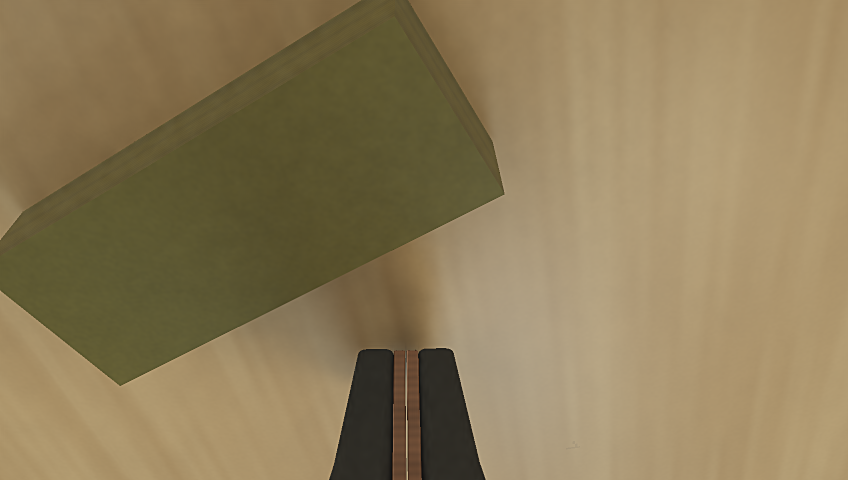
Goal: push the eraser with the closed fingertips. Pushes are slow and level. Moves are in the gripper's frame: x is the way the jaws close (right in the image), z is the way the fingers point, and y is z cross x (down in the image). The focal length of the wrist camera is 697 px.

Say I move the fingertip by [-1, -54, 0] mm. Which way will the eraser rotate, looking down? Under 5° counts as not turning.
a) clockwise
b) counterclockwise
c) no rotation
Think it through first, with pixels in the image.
The push goes from [406, 395] to [389, 23].
In the image, it goes mostly up.
The center of mass is at [243, 203]. Projected to the push's height, it's at [240, 213].
The push's line passes right of the center of mass.
Pushing up, right of the center of mass, turns it counterclockwise.
Answer: b

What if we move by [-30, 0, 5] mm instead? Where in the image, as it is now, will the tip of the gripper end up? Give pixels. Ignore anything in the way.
[204, 374]

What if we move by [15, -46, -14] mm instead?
[569, 162]
